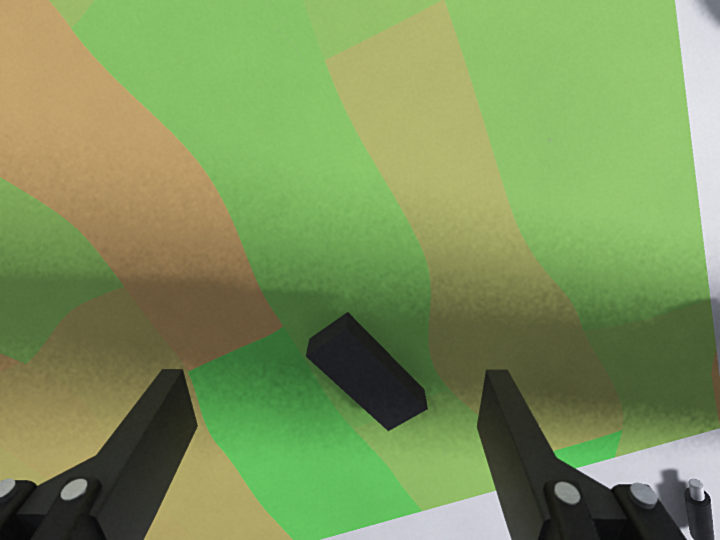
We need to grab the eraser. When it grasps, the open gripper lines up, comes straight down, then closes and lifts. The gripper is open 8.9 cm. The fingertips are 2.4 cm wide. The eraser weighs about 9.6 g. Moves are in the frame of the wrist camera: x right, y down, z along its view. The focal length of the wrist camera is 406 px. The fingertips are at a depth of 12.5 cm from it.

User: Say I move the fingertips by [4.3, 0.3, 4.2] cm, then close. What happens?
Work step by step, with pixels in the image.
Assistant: Open fingertips: [338, 374] and [556, 374]
Their height above the table: 0.5 cm
Way in: a finger hits the eraser at [336, 361].
Answer: A finger hits the eraser on the way in.

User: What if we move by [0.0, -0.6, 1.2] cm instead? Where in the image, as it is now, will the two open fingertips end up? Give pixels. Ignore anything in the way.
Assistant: [204, 369] and [468, 369]

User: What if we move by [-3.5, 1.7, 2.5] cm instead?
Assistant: [124, 423] and [364, 424]

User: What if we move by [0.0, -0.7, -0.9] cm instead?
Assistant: [177, 385] and [490, 386]

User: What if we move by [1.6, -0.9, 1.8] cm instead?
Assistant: [257, 358] and [512, 358]
